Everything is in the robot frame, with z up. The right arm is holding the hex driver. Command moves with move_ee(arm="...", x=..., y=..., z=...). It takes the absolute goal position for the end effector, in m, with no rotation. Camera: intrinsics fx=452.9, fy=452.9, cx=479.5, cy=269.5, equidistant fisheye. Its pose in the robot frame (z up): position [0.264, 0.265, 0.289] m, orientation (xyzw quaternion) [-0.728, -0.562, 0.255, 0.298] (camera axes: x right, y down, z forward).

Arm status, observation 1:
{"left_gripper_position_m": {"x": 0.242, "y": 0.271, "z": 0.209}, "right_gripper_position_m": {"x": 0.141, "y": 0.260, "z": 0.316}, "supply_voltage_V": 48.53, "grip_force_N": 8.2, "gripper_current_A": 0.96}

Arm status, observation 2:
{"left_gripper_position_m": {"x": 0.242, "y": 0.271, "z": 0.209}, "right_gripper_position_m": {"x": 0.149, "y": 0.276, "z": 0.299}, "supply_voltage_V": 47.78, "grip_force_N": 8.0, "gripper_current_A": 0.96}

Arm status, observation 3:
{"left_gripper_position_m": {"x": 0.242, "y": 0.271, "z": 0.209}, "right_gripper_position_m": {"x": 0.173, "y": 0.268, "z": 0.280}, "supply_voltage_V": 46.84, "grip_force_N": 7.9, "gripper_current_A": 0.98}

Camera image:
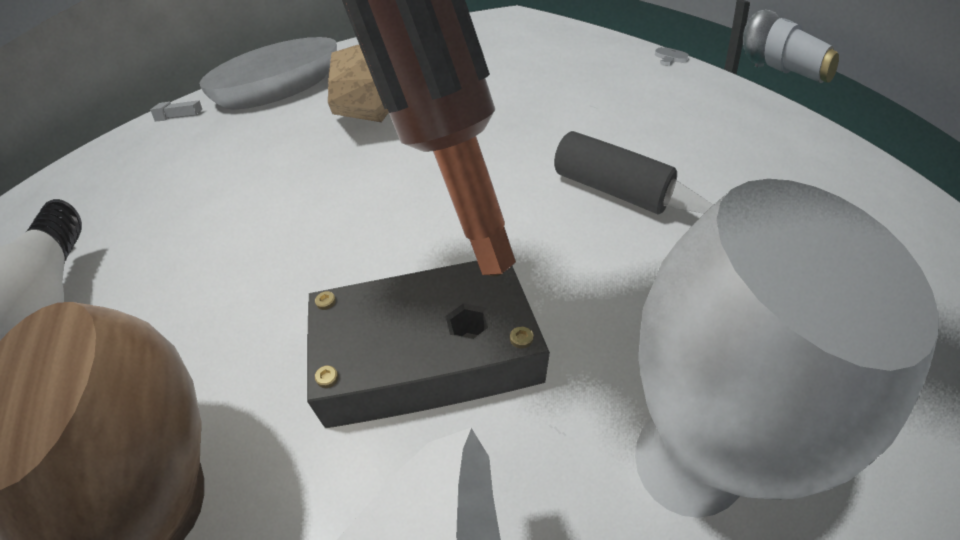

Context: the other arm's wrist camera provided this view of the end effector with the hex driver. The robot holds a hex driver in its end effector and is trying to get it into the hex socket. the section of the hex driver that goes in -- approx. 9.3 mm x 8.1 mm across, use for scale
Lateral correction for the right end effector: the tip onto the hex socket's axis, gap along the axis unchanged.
move_ee(arm="right", x=0.173, y=0.260, z=0.280)
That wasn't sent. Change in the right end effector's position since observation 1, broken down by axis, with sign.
{"x": 0.032, "y": 0.008, "z": -0.036}
